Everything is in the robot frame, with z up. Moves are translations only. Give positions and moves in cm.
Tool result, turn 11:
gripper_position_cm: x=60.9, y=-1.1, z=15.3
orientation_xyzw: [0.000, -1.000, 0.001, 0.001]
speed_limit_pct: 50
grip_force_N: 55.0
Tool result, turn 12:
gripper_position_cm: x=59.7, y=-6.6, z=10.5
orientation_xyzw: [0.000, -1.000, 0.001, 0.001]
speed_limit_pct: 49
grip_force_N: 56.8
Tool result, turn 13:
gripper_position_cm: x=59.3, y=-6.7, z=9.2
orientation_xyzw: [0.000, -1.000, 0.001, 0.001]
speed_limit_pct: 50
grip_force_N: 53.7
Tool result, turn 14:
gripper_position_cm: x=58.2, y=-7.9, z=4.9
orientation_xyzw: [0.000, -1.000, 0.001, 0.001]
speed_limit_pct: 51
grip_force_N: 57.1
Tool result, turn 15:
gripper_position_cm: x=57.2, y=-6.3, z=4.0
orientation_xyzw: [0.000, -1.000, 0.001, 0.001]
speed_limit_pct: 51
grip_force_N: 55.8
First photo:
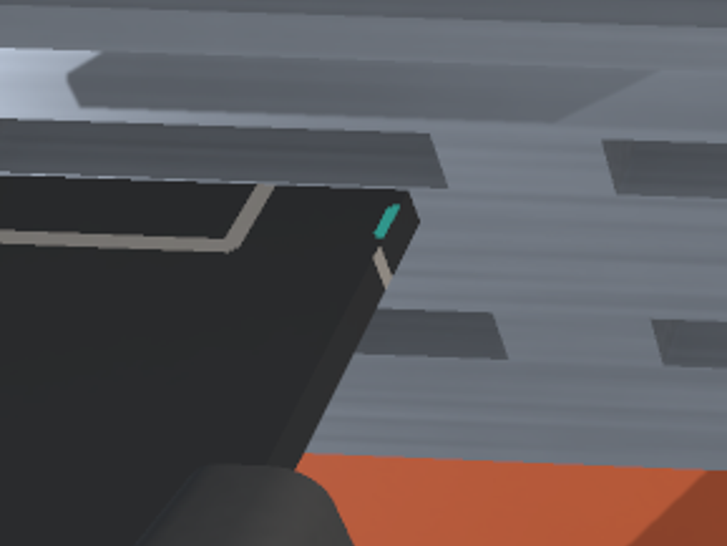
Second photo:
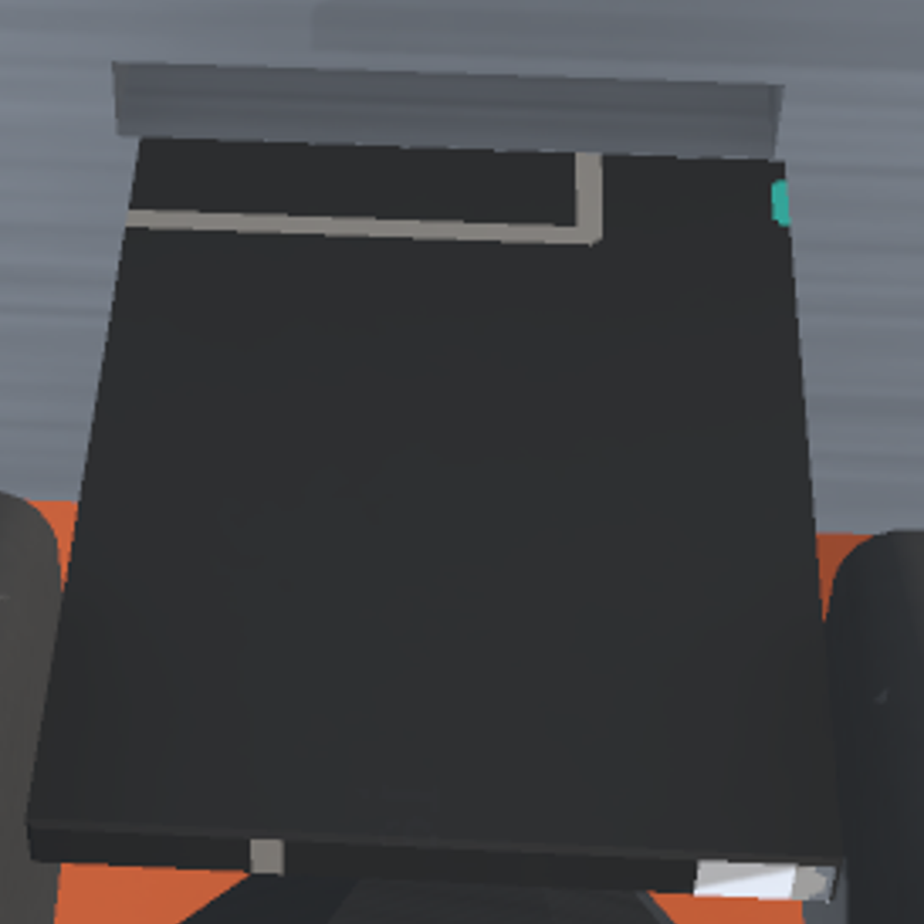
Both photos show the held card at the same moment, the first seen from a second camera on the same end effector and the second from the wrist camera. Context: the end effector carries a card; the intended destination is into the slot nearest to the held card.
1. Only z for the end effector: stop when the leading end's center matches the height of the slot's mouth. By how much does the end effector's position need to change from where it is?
x=0.0, y=0.0, z=-0.3
